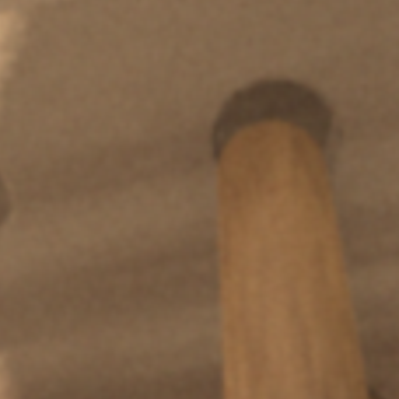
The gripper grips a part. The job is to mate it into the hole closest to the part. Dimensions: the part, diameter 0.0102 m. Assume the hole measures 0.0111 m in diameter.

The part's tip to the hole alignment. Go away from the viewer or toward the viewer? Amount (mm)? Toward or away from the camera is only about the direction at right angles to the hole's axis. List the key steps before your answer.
Tip at [271, 174], hole at [277, 141]
Gap along the axis ≈ 2.4 mm
Pushed straight in, it lands at [271, 165]
Its miss has a component of 23.6 px away from the viewer
Scale that way ≈ 10.3 px/mm
Offset = 23.6 / 10.3 = 2.3 mm
So: toward, 2.3 mm
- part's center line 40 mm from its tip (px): [294, 383]
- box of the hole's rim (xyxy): [218, 82, 336, 197]
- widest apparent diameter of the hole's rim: 118 px
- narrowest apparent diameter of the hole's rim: 115 px
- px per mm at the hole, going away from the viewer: 10.4
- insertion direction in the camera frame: [0.00, -0.58, 0.81]
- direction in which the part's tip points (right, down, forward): [-0.02, -0.60, 0.80]
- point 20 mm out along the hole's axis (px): [283, 224]
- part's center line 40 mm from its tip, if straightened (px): [282, 376]
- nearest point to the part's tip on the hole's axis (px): [278, 149]
